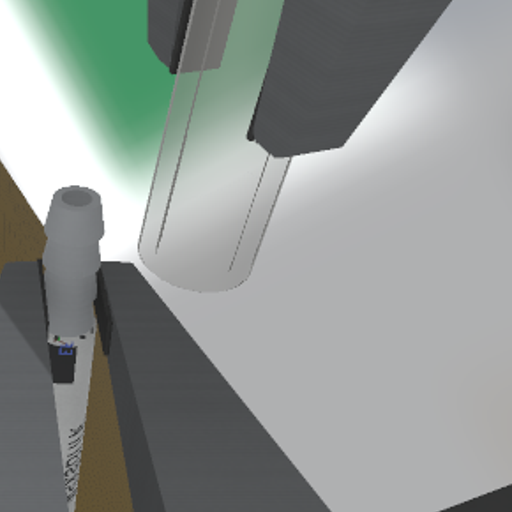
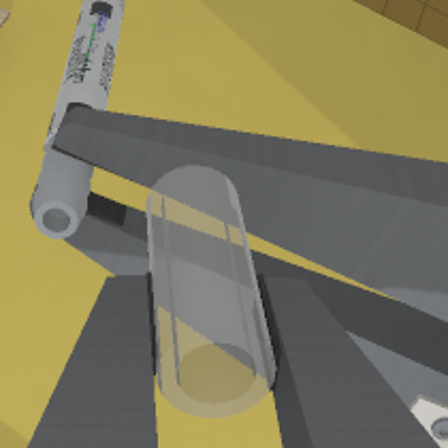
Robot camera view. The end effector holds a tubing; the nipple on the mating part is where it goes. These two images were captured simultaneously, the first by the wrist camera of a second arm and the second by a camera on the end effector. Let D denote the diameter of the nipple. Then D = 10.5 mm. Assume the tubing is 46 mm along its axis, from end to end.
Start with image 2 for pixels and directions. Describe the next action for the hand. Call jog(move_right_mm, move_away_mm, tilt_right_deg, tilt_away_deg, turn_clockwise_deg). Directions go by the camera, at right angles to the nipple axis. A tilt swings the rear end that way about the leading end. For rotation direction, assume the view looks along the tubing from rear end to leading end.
jog(-24.2, 8.2, -4, 2, 0)
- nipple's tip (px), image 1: (76, 198)
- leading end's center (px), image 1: (193, 256)
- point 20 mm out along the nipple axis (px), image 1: (86, 86)
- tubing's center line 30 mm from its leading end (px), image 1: (251, 61)
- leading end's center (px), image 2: (192, 205)
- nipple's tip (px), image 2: (56, 220)
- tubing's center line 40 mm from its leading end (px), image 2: (211, 345)
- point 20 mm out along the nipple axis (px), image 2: (42, 283)
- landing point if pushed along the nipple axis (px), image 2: (192, 196)
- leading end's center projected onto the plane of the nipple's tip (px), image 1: (190, 273)
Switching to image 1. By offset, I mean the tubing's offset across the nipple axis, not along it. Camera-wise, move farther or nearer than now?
Farther
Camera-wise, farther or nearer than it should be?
Nearer
